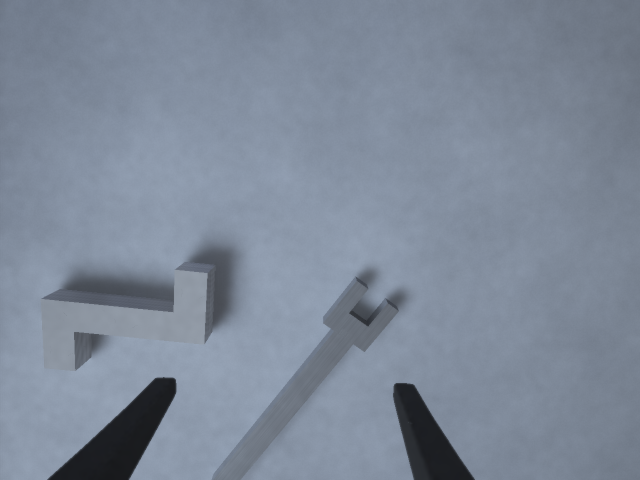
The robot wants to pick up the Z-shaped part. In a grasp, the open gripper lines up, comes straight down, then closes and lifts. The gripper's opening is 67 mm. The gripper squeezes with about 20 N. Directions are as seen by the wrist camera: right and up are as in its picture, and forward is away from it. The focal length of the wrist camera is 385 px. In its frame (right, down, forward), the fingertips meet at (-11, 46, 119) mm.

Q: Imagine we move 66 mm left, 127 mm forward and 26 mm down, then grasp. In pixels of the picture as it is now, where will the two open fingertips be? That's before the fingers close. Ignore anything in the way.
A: (147, 350) and (252, 353)

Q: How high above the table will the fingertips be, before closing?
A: 5 mm

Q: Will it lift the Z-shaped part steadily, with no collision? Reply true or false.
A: false

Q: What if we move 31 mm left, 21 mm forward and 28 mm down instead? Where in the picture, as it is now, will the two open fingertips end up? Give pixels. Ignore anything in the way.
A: (113, 439) and (297, 444)

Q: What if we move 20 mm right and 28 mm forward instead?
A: (256, 358) and (432, 362)

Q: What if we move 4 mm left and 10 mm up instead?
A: (162, 353) and (379, 358)
